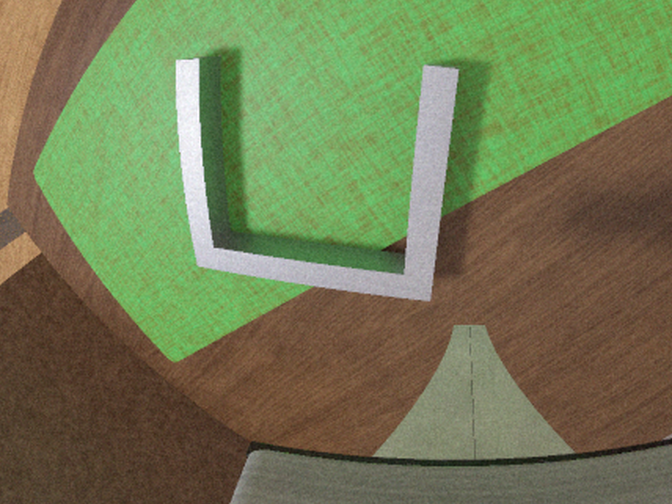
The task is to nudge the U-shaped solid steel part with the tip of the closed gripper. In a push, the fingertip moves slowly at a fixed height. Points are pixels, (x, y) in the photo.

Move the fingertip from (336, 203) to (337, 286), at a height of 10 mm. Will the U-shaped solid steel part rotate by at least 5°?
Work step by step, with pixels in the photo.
In the photo, it goes mostly down.
The center of mass is at (305, 205).
The push's line passes right of the center of mass.
Pushing down, right of the center of mass, turns it clockwise.
Answer: Yes.
